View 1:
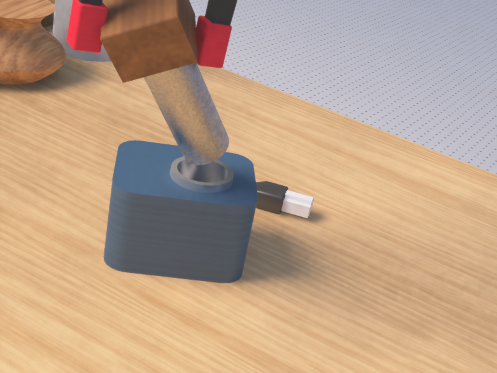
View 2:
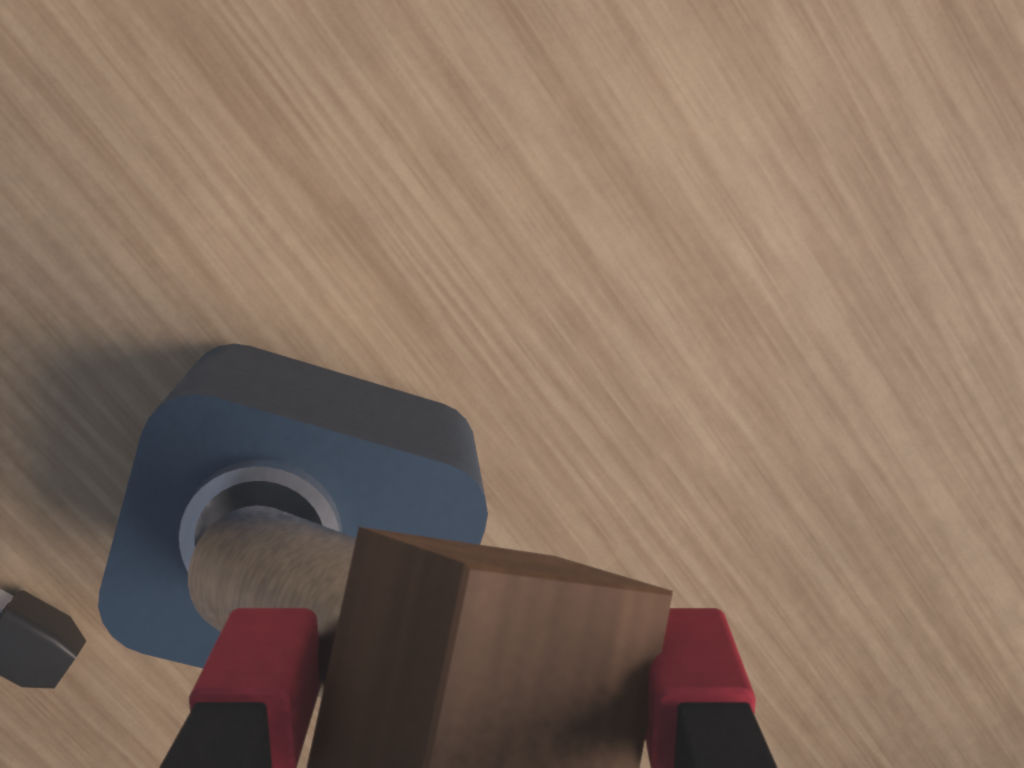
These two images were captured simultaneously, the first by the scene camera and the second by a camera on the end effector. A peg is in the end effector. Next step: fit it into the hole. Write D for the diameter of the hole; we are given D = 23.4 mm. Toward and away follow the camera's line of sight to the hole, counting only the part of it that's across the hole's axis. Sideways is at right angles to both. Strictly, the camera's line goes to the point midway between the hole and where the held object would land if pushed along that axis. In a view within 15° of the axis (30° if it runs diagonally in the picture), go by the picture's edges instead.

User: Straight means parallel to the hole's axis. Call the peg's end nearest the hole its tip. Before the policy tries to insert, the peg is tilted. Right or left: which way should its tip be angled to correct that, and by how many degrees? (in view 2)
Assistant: Right, 26 degrees
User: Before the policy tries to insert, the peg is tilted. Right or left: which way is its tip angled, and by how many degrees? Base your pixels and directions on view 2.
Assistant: Left, 26 degrees
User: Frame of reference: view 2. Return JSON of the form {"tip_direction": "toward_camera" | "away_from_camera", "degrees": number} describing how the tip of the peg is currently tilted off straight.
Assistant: {"tip_direction": "away_from_camera", "degrees": 22}
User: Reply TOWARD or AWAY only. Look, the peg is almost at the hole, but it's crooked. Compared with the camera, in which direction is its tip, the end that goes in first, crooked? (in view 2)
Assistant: AWAY
